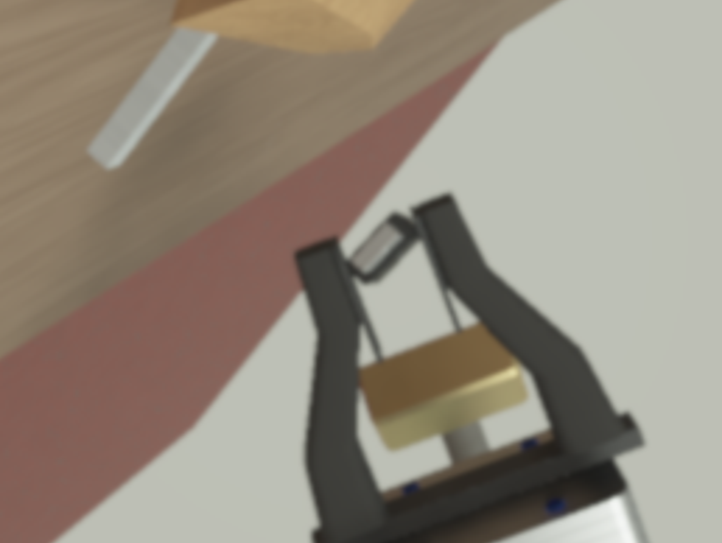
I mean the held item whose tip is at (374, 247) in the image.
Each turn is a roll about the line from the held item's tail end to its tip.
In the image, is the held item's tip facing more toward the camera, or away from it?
toward
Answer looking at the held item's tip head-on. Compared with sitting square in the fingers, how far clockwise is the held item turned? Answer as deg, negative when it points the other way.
-26
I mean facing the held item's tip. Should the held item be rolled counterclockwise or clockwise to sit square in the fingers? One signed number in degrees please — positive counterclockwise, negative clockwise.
-26
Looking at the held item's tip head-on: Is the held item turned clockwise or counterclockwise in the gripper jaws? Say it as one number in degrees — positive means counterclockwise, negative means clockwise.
26
